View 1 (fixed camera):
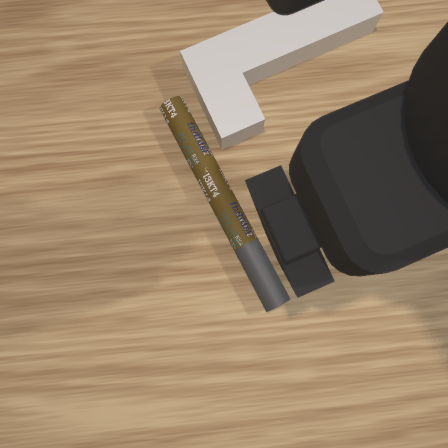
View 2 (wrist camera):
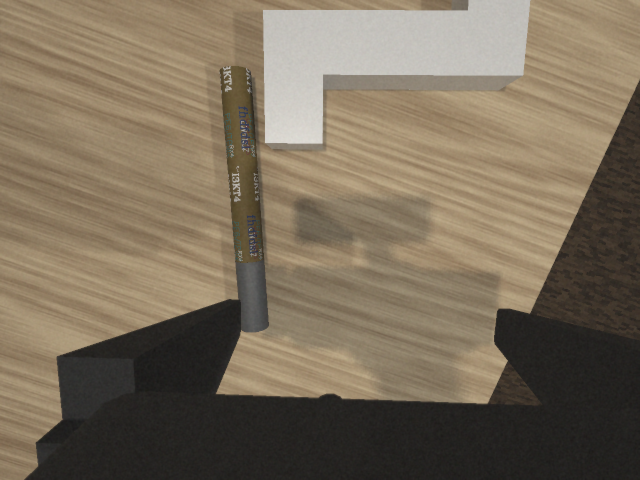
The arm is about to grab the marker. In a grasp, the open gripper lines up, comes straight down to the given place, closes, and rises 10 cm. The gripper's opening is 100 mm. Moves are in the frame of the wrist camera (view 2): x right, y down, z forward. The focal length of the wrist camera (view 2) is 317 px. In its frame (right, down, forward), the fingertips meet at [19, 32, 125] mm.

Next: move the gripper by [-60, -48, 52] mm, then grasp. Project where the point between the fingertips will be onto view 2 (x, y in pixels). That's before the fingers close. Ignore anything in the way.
[246, 210]

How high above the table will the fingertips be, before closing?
7 mm

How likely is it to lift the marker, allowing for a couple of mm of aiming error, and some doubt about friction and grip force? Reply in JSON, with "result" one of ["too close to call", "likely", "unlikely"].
{"result": "likely"}
